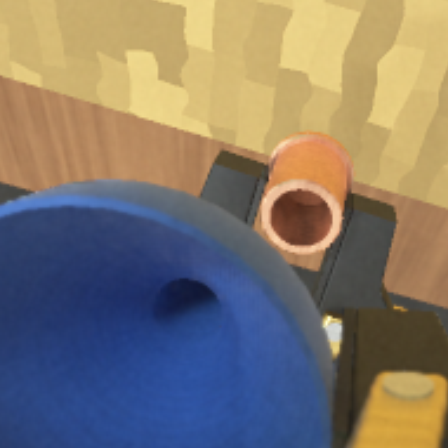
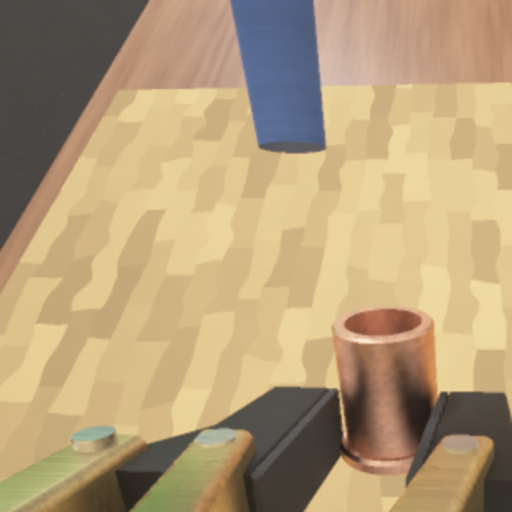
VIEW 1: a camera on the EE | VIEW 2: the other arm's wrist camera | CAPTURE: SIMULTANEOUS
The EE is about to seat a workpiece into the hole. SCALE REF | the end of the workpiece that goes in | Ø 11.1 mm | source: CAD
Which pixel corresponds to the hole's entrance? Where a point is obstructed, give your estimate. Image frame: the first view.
[301, 218]
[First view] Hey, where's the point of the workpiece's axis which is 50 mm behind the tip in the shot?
[139, 374]
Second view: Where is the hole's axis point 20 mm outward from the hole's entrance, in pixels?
[370, 190]
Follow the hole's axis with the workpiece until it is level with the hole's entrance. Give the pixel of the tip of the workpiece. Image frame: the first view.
[249, 200]
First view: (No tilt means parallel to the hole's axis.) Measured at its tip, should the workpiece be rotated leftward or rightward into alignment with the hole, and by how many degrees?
Leftward, 4°
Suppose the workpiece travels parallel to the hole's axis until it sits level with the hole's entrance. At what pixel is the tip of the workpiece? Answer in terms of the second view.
[319, 318]
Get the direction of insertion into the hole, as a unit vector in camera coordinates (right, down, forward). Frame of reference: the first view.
[0.04, -0.52, 0.85]
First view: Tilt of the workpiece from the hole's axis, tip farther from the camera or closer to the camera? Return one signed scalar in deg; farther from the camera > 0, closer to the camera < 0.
14
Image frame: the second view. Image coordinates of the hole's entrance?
[383, 321]
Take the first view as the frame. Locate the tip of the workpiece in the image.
[227, 262]
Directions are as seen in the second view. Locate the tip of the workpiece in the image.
[293, 147]
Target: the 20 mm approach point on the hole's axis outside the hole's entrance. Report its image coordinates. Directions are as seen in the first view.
[290, 267]
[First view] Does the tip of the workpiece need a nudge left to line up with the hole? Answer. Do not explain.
no
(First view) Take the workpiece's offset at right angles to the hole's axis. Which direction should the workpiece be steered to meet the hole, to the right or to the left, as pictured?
It should be steered to the right.
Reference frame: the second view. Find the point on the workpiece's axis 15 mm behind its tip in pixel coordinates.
[276, 26]
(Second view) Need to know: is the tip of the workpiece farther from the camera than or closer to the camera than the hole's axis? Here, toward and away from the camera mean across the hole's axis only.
farther
